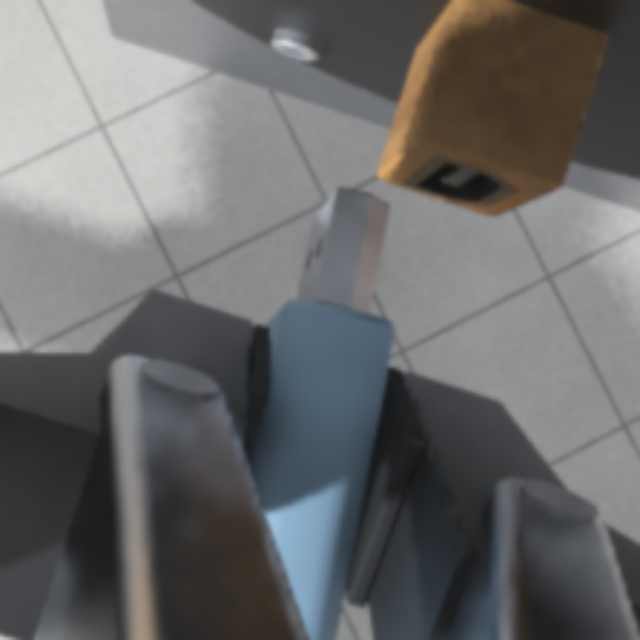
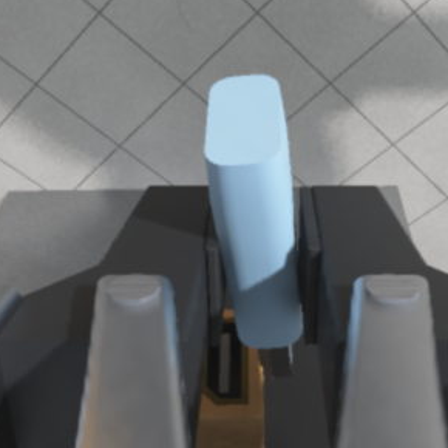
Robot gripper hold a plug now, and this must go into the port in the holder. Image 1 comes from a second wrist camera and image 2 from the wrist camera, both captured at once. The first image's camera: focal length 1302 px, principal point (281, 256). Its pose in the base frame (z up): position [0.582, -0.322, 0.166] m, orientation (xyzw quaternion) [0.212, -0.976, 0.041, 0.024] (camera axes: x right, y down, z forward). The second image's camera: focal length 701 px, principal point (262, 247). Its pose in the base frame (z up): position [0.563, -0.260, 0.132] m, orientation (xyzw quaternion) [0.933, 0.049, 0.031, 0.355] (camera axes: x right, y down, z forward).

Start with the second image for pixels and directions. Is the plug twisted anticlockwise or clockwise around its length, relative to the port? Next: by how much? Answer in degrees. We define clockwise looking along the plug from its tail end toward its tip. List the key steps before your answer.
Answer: Across its tip, its midline runs from (260, 338) to (291, 336)
Matched to the port, that would run from (260, 339) to (291, 336)
So it's rolled about 1° clockwise
Final answer: clockwise, 1 degree

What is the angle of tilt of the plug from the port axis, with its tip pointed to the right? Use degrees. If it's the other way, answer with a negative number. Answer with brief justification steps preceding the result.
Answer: Tip at (275, 337)
30 mm back along its center line: (253, 183)
If it were straight, that would be at (278, 169)
The difference has a component of 26.3 px to the left
At about 8.57 px/mm, that's 26.3 / 8.57 = 3.1 mm
Its tail end leans asin(3.1 / 30) = 6° that way, so its tip points to the right
Final answer: 6

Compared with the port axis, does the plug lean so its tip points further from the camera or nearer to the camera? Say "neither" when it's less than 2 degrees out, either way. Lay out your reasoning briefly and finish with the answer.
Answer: Tip at (275, 337)
30 mm back along its center line: (253, 183)
If it were straight, that would be at (278, 169)
The difference has a component of 12.2 px nearer to the camera
At about 5.06 px/mm, that's 12.2 / 5.06 = 2.4 mm
Its tail end leans asin(2.4 / 30) = 5° that way, so its tip points further from the camera
Final answer: further

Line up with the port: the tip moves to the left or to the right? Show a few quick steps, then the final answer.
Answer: Tip at (275, 337), port at (224, 358)
Gap along the axis ≈ 4.6 mm
Pushed straight in, it lands at (275, 358)
Its miss has a component of 51.0 px to the right
Scale that way ≈ 6.64 px/mm
Offset = 51.0 / 6.64 = 7.7 mm
Final answer: left
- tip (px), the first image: (352, 208)
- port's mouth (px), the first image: (460, 184)
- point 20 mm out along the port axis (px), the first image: (385, 424)
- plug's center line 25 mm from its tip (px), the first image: (289, 522)
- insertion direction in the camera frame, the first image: [0.31, -0.95, 0.09]
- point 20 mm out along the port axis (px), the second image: (218, 261)
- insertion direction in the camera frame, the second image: [0.00, 0.75, 0.67]
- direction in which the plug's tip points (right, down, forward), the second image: [0.10, 0.68, 0.72]
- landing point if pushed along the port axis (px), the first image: (369, 154)
